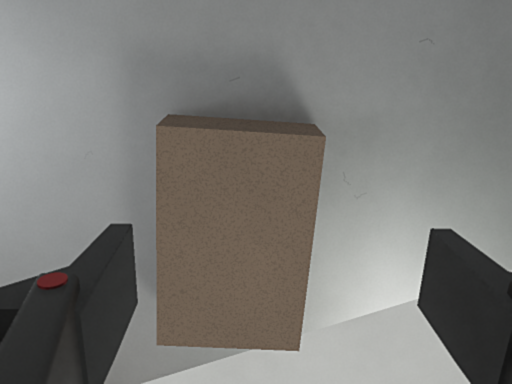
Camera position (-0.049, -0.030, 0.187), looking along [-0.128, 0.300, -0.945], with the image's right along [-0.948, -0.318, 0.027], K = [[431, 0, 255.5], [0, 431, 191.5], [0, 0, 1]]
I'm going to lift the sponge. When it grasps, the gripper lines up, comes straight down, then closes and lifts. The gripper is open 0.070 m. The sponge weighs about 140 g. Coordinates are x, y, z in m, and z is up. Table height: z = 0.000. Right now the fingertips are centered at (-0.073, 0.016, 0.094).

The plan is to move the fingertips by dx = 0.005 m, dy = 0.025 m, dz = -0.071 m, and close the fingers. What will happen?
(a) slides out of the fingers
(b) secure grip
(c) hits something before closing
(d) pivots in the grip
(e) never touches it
b
